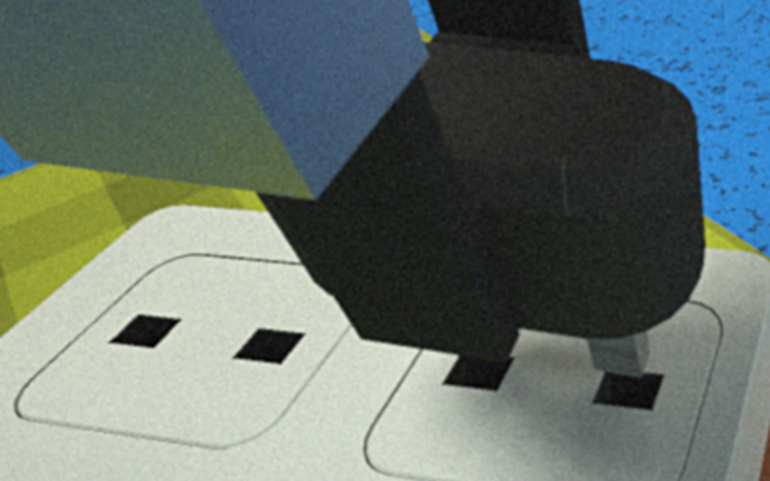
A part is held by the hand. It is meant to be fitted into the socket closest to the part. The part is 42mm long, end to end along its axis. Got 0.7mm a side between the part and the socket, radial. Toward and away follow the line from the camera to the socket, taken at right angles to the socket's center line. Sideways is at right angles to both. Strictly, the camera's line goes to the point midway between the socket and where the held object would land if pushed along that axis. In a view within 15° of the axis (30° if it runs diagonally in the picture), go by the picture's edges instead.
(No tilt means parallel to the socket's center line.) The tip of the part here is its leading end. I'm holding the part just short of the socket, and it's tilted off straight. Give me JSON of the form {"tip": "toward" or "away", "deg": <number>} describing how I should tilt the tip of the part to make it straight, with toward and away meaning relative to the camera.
{"tip": "toward", "deg": 7.0}
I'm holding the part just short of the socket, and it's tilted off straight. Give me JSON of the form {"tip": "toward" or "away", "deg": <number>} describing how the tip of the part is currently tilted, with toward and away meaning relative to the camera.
{"tip": "away", "deg": 7.0}
